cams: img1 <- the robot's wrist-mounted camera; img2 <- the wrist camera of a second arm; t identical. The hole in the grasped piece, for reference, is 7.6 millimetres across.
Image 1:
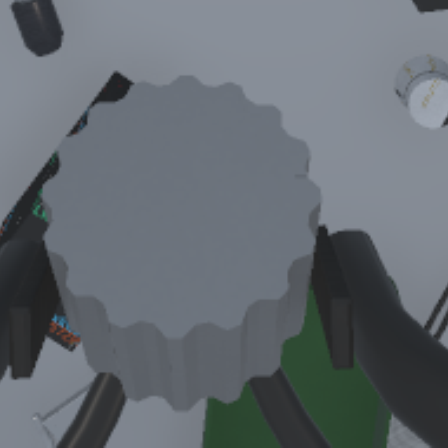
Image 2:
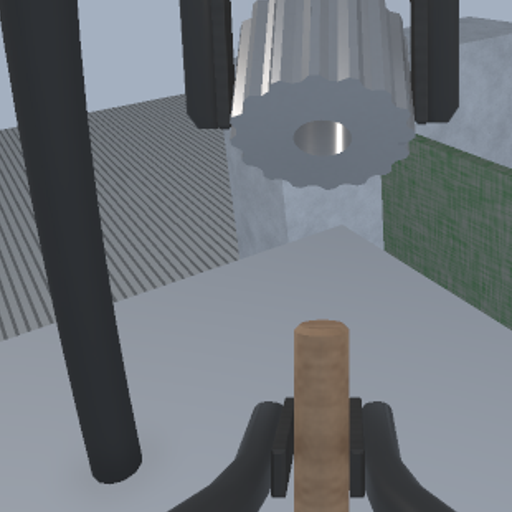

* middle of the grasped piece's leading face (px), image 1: (186, 278)
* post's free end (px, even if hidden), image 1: (186, 220)
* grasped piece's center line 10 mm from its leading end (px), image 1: (183, 231)
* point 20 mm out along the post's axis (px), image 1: (185, 248)
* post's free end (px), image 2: (321, 324)
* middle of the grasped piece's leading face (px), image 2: (322, 138)
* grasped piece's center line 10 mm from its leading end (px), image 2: (323, 81)
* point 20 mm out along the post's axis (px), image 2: (322, 172)
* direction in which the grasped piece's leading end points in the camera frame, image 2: [0.01, 0.82, -0.58]
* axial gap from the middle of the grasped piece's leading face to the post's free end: 24.4 mm
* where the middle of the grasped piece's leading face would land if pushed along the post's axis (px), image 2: (322, 327)
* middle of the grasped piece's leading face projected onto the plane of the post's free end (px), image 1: (187, 238)
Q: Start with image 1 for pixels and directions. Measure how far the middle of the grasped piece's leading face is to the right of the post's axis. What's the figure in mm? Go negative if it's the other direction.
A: +0.2
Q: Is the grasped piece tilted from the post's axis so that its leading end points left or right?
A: right
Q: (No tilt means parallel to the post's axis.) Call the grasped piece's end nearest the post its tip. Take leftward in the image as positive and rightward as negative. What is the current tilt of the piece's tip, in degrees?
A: -2°
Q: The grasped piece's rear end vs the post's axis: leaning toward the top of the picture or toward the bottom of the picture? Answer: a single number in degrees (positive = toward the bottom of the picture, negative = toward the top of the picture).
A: -34
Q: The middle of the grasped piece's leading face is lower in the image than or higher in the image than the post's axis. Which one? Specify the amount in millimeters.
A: 2.1 mm lower
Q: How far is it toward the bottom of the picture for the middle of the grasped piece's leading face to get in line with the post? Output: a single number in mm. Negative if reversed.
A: -2.1
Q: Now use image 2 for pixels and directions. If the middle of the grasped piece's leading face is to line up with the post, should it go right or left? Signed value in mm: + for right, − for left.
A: -0.1
